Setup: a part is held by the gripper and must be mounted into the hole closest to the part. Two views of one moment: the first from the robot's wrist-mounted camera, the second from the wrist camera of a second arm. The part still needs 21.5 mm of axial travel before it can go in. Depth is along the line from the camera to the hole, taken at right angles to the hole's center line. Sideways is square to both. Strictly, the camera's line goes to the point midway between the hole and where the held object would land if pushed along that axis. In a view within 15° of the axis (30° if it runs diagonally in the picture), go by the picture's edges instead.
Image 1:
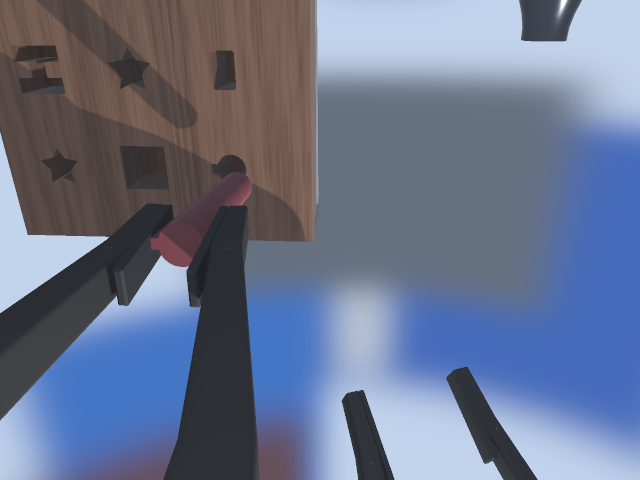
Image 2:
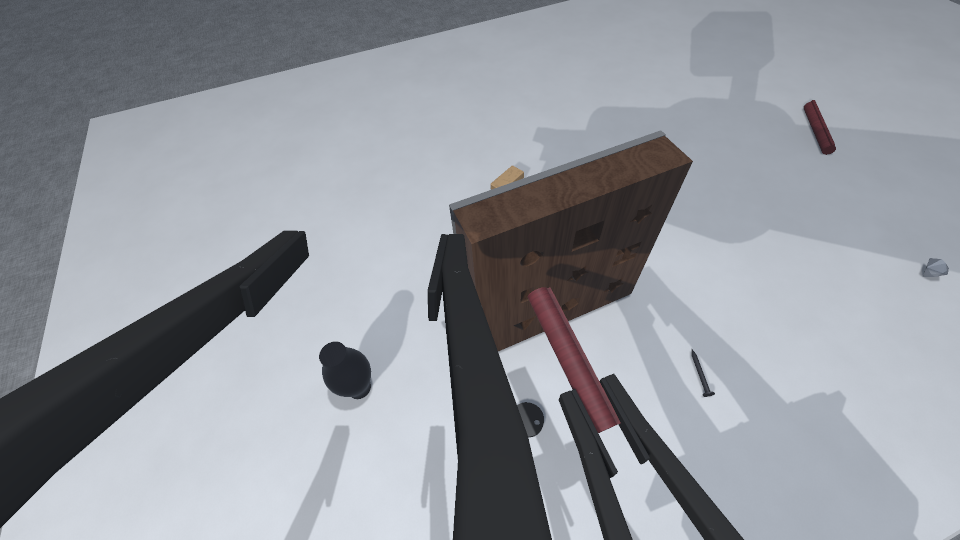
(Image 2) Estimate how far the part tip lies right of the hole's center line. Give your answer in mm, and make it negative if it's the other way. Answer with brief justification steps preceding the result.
Leading end at (537, 293), hole at (530, 258)
Gap along the axis ≈ 21.5 mm
Pushed straight in, it lands at (518, 263)
Its miss has a component of 11.9 px left
Scale that way ≈ 1.79 px/mm
Offset = 11.9 / 1.79 = 6.6 mm
So: -6.6
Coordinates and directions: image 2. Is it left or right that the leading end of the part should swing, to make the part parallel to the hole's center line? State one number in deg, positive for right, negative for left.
-5
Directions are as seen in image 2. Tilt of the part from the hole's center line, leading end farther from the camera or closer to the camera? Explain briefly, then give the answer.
If it were straight, the part would be seen about 64° from end-on
It's seen about 71° from end-on
Its back end leans 71 - 64 = 7° farther from the camera, so its leading end points closer to the camera
So: Closer
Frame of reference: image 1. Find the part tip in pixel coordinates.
(237, 186)
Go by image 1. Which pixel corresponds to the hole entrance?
(231, 169)
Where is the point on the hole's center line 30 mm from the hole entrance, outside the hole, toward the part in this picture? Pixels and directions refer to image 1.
(212, 193)
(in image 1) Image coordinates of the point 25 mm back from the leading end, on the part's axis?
(223, 201)
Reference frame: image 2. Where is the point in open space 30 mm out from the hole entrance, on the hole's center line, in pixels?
(557, 300)
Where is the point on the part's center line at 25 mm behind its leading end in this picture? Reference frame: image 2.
(558, 335)
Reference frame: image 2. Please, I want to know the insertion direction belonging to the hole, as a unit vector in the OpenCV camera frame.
[-0.40, -0.74, 0.55]
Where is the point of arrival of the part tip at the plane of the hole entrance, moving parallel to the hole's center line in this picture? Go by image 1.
(248, 170)
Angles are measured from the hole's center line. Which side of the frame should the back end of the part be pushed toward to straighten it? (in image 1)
Left
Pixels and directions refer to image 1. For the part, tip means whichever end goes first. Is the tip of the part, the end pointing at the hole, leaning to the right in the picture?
No
